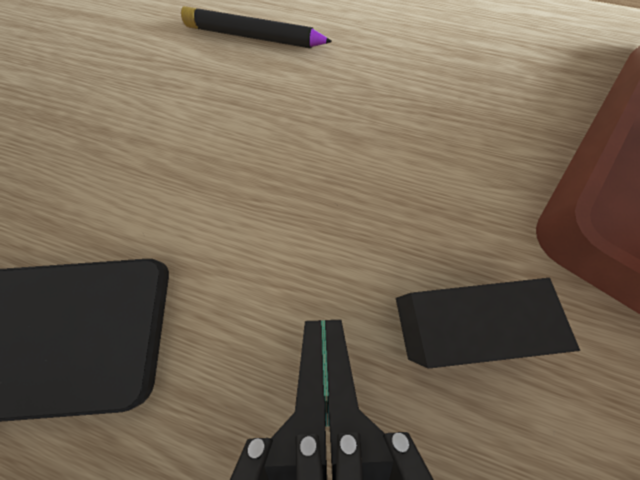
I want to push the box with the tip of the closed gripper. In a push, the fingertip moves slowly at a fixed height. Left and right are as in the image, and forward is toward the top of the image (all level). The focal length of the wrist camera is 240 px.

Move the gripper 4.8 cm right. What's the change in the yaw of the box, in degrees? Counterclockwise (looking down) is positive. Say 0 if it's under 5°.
0

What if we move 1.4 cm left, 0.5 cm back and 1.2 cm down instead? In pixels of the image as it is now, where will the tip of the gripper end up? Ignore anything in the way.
(298, 344)
